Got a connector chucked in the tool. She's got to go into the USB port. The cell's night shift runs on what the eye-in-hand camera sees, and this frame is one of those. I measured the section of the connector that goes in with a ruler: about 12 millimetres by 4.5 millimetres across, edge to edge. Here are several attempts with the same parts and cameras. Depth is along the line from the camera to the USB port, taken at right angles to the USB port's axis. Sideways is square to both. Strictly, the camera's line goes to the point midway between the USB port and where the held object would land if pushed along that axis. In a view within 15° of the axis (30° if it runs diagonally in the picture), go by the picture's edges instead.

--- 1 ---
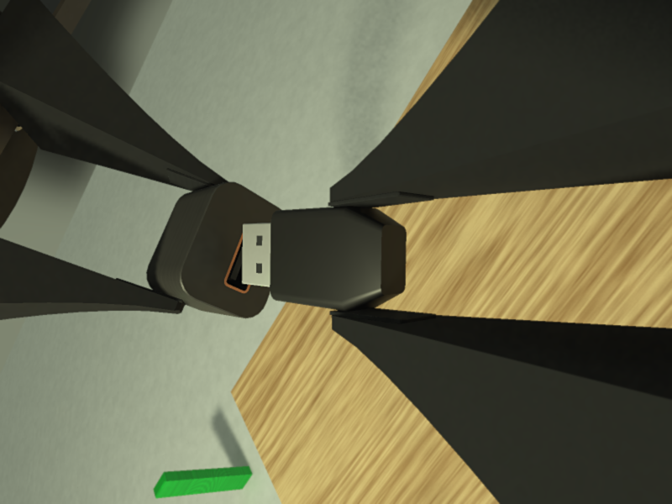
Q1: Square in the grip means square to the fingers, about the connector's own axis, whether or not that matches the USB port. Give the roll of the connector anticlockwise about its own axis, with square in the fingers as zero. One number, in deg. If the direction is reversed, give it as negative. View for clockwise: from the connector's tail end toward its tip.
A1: 0.1
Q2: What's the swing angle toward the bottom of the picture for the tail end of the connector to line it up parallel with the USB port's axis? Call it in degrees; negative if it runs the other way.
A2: -2.6
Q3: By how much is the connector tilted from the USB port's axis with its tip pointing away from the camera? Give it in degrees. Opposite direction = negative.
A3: -5.1
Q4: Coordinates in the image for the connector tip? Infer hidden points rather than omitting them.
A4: [251, 253]
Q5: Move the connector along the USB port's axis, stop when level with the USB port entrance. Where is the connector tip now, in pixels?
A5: [235, 254]

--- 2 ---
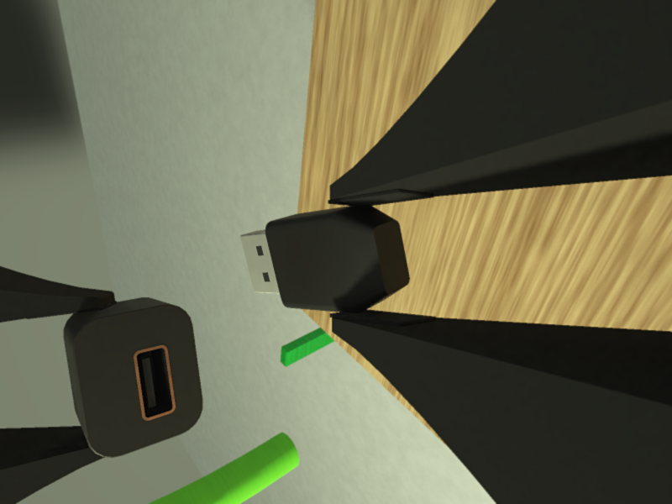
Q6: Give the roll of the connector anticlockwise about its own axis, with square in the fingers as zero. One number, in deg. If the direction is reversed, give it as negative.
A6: 15.0
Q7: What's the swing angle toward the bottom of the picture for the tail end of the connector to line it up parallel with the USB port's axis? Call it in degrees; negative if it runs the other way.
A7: 4.9
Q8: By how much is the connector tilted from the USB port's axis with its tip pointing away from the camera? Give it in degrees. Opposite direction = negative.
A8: -7.7
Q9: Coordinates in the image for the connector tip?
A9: [255, 261]
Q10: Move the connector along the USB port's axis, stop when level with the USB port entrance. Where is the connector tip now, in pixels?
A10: [241, 261]

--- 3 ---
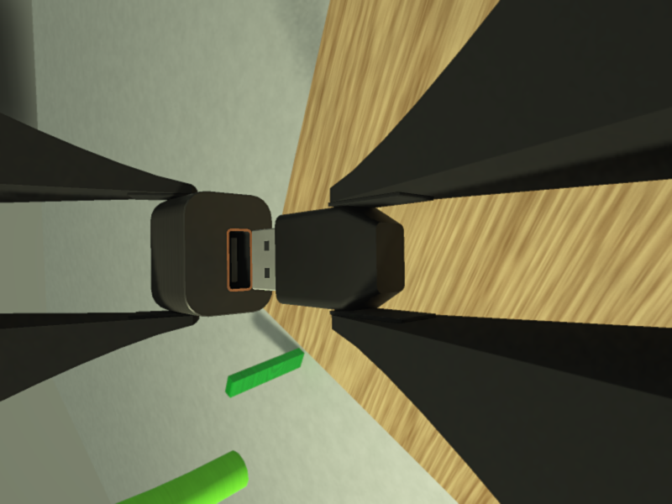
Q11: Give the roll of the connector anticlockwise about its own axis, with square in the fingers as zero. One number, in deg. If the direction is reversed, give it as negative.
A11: 0.0
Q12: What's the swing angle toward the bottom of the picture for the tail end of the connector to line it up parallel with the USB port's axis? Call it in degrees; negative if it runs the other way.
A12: 0.0
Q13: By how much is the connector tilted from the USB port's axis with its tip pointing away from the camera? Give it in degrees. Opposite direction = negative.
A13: 0.0
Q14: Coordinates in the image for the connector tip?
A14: [261, 259]
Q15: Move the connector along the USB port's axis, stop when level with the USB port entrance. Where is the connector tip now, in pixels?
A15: [239, 259]

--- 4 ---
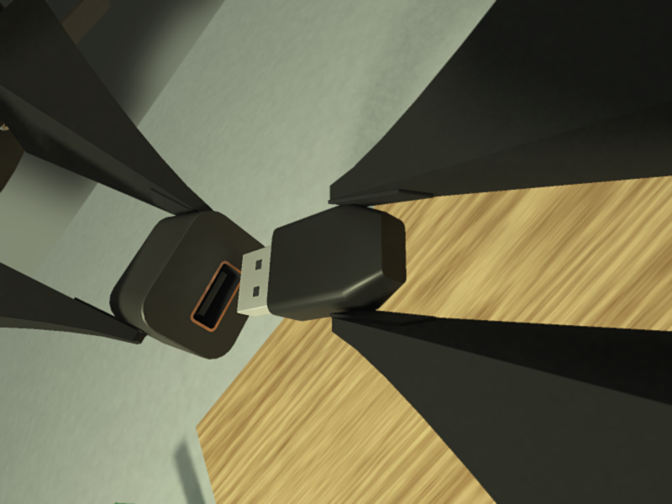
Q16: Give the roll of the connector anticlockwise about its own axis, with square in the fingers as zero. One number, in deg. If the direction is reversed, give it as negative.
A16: -15.9
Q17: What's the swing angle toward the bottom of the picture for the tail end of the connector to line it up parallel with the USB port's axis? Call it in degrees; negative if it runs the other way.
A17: 12.6
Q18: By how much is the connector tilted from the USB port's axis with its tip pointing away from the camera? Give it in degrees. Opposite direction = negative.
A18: -4.4
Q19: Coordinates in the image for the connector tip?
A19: [248, 285]
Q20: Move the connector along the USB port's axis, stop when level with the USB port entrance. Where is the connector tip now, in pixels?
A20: [236, 284]
